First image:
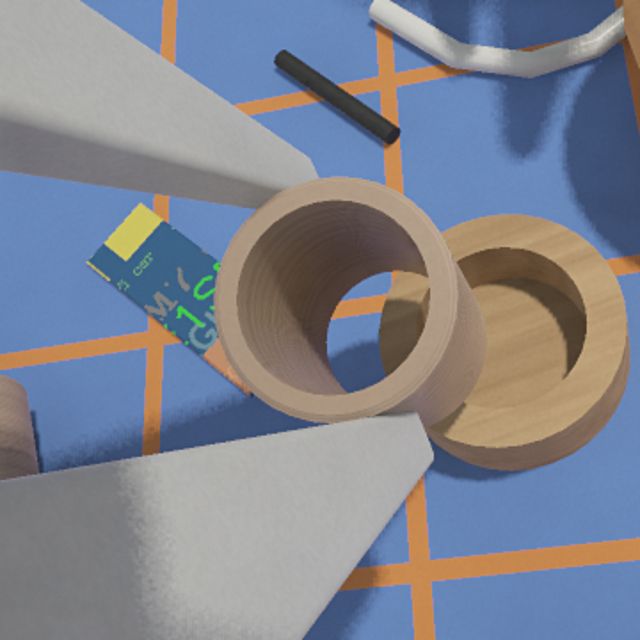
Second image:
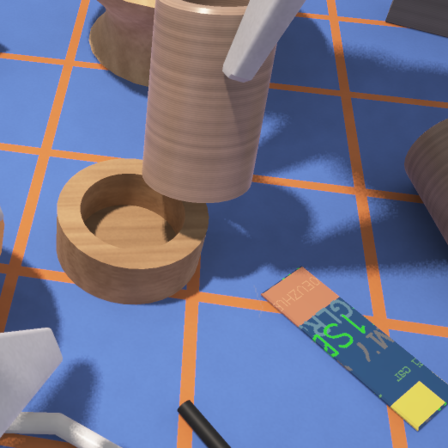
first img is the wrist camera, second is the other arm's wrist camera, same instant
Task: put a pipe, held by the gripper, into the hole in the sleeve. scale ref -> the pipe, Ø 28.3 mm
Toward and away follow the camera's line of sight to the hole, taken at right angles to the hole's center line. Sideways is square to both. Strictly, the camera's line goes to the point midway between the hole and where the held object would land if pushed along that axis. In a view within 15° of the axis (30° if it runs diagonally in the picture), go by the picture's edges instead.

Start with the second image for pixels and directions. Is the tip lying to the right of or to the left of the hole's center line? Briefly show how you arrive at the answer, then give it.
Tip at (196, 175), hole at (132, 209)
Gap along the axis ≈ 11.1 mm
Pushed straight in, it lands at (189, 204)
Its miss has a component of 54.7 px to the right
Scale that way ≈ 3.7 px/mm
Offset = 54.7 / 3.7 = 14.8 mm
Answer: Right
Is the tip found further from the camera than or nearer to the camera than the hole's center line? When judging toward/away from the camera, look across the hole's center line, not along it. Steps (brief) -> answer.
The second image: tip at (196, 175), hole at (132, 209)
The first image: tip at (396, 341), hole at (499, 325)
Let g be the gap along the axis, d the offset away from the second image's camera, and s the offset to the right in the second image
s ≈ 14.8 mm
In the second image it looks 11.2 mm out along the axis: 0.7 g + 0.72 d - 0.04 s = 11.2
In the first image it looks 3.8 mm out along the axis: 0.39 g - 0.87 d + 0.29 s = 3.8
Solving: g = 11.1 mm, d = 5.6 mm
Answer: Further
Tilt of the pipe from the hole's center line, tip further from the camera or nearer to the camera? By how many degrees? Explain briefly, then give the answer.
If it were straight, the pipe would be seen about 48° from end-on
It's seen about 62° from end-on
Its top leans 62 - 48 = 14° further from the camera, so its tip points nearer to the camera
Answer: 14° nearer
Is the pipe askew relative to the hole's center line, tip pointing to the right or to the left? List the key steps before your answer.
Tip at (196, 175)
30 mm back along its center line: (210, 63)
If it were straight, that would be at (218, 79)
The difference has a component of 10.0 px to the left
At about 4.36 px/mm, that's 10.0 / 4.36 = 2.3 mm
Its top leans asin(2.3 / 30) = 4° that way, so its tip points to the right
Answer: Right
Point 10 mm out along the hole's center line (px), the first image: (490, 302)
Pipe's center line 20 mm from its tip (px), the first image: (373, 325)
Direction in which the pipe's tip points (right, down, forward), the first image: [0.15, 0.16, 0.98]
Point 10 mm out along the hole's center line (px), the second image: (136, 183)
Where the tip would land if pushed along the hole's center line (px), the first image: (412, 364)
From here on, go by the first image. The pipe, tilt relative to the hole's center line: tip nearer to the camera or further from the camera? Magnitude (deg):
15° further
